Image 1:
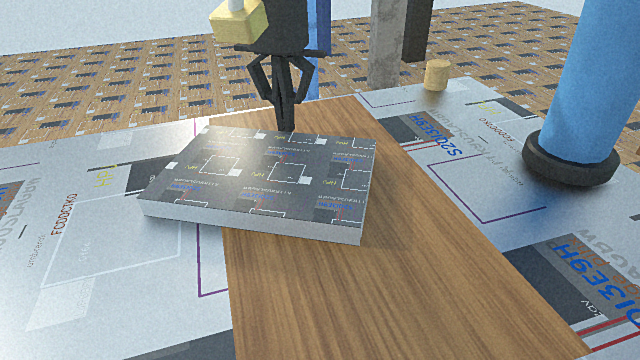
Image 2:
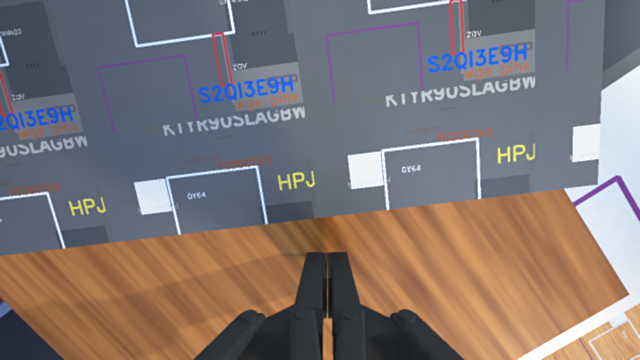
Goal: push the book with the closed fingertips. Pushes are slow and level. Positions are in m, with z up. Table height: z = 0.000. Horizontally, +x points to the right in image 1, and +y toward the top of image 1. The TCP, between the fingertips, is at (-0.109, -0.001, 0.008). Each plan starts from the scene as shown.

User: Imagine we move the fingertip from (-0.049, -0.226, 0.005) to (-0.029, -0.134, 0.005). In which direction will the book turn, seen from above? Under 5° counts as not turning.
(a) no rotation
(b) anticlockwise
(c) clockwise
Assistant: b

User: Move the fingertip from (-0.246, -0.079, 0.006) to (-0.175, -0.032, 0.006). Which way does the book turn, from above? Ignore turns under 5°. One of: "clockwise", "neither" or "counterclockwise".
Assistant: clockwise

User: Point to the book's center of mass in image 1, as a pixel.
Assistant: (269, 174)

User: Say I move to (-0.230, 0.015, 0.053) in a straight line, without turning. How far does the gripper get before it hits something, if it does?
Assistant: All the way

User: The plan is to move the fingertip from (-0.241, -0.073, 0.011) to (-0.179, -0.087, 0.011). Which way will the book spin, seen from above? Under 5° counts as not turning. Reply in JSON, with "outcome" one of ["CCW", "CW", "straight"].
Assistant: {"outcome": "straight"}

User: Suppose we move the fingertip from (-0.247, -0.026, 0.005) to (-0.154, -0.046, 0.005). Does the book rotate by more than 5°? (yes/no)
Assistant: yes

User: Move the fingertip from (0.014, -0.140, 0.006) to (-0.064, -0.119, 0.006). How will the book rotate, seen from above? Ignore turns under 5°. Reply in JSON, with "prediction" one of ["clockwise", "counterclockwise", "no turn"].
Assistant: {"prediction": "no turn"}

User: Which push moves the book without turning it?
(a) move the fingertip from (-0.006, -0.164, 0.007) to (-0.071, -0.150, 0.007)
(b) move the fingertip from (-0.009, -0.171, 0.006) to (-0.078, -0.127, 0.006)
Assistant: (b)

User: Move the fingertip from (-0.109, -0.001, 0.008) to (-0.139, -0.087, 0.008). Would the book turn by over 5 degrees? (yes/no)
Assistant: yes

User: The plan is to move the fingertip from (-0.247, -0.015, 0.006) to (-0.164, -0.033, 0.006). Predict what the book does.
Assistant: It slides, and turns clockwise by about 15° (seen from above).

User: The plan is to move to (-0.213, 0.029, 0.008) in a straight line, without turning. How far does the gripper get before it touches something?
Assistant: All the way

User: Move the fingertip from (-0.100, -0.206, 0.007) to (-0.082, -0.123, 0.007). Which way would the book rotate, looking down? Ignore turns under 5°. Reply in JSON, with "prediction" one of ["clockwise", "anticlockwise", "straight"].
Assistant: {"prediction": "anticlockwise"}

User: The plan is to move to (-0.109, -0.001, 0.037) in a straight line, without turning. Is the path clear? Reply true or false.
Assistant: true

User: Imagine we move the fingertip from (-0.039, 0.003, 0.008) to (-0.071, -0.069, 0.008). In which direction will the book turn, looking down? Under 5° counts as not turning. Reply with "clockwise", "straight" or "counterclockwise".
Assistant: clockwise

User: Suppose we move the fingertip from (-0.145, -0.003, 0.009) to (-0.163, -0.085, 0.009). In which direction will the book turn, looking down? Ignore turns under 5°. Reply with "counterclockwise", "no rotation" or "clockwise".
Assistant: counterclockwise

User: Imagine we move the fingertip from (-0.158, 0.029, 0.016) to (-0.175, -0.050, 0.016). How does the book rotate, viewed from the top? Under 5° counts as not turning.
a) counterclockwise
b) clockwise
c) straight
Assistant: a
